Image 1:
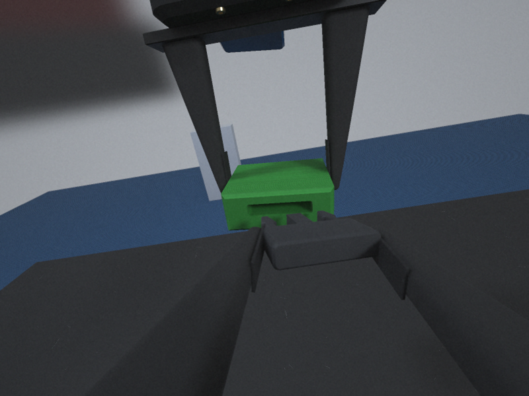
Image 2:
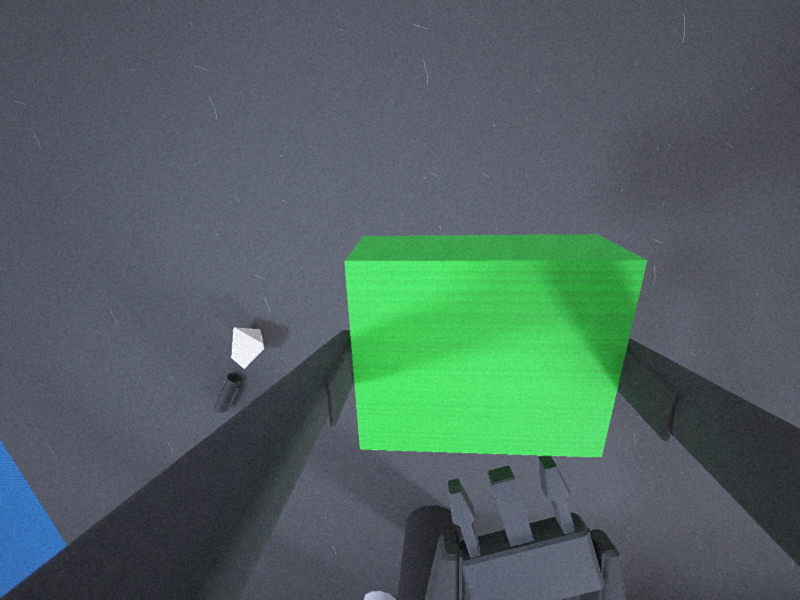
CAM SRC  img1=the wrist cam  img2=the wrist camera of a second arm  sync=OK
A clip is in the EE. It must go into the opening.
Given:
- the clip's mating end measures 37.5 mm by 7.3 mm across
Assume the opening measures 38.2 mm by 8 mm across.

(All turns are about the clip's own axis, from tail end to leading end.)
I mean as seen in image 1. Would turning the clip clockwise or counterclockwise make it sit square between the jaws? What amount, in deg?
3.0° clockwise
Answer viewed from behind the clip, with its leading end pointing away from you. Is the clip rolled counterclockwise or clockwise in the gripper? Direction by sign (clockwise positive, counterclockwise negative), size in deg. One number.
-3.0
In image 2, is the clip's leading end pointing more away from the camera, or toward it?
toward
